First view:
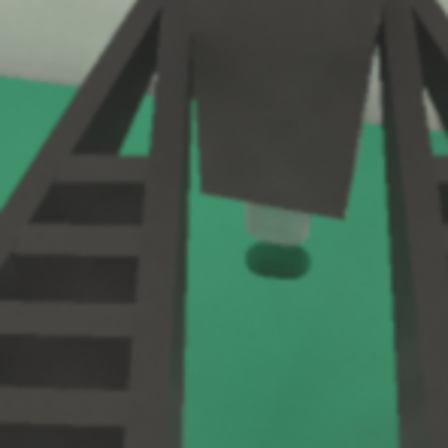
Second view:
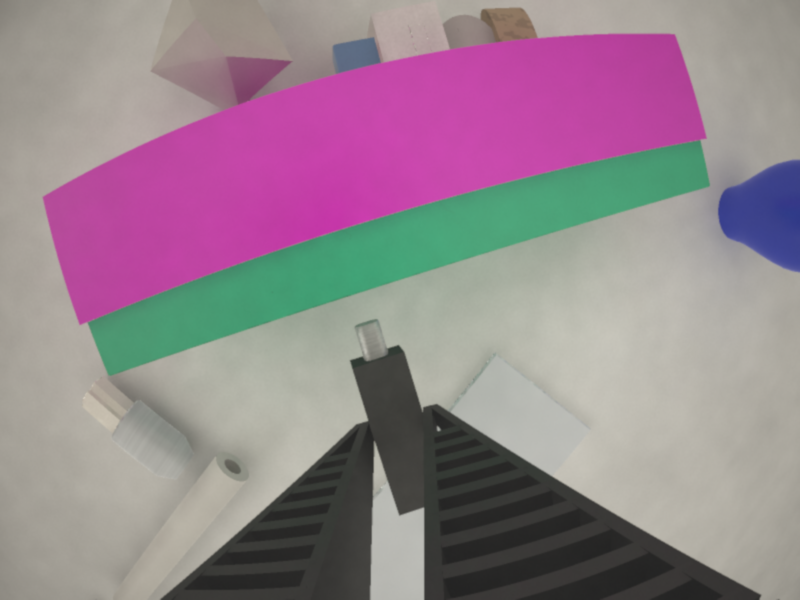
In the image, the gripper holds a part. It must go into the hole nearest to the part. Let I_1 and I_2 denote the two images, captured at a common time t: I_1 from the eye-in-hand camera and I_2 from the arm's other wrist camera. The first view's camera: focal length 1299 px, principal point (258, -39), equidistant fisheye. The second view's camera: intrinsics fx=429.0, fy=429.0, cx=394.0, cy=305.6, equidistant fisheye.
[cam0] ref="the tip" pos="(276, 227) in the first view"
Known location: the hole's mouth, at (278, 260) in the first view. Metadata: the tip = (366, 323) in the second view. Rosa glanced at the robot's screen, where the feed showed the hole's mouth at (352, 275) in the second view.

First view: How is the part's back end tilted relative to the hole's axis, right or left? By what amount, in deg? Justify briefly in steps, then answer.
Tip at (276, 227)
30 mm back along its center line: (288, 26)
If it were straight, that would be at (280, 23)
The difference has a component of 8.2 px right
At about 12.3 px/mm, that's 8.2 / 12.3 = 0.7 mm
Its back end leans asin(0.7 / 30) = 1° that way, so its tip points left
Answer: 1° right

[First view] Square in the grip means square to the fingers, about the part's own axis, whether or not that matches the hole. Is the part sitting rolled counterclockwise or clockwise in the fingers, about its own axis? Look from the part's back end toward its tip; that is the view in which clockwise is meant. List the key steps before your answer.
Across its tip, its midline runs from (245, 221) to (307, 233)
Square in the fingers, that would run from (245, 227) to (308, 228)
So it's rolled about 12° clockwise
Answer: clockwise

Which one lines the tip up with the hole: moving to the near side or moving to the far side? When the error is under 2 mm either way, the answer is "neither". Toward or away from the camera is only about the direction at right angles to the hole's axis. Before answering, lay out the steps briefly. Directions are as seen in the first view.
The first view: tip at (276, 227), hole at (278, 260)
The second view: tip at (366, 323), hole at (352, 275)
Let g be the gap along the axis, d the offset away from the first view's camera, and s the offset to the right in the first view
s ≈ -0.2 mm
In the first view it looks 3.3 mm out along the axis: 0.53 g + 0.84 d = 3.3
In the second view it looks 12.3 mm out along the axis: 0.99 g - 0.11 d - 0.01 s = 12.3
Solving: g = 12.0 mm, d = -3.7 mm
Answer: far side

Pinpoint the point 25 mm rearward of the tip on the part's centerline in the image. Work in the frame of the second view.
(393, 411)

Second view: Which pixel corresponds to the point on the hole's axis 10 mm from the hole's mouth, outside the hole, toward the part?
(364, 312)

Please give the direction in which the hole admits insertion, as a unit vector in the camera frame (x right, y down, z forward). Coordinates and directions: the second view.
[-0.29, -0.94, -0.21]

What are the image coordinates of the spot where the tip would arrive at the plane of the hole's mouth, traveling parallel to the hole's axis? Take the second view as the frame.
(351, 277)

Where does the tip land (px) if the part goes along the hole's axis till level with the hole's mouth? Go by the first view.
(275, 289)

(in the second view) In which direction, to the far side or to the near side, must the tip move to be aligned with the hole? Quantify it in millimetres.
3.7 mm to the far side

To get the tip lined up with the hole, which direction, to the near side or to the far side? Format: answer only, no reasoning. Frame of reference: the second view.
far side
